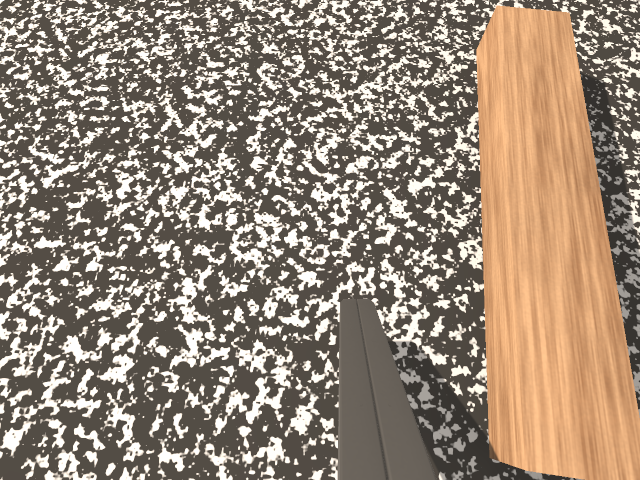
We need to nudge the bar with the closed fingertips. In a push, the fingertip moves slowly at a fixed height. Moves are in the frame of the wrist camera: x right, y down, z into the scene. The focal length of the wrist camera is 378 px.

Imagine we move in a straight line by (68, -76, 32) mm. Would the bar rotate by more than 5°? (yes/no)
yes

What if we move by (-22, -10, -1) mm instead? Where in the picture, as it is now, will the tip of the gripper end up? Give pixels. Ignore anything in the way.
(273, 267)
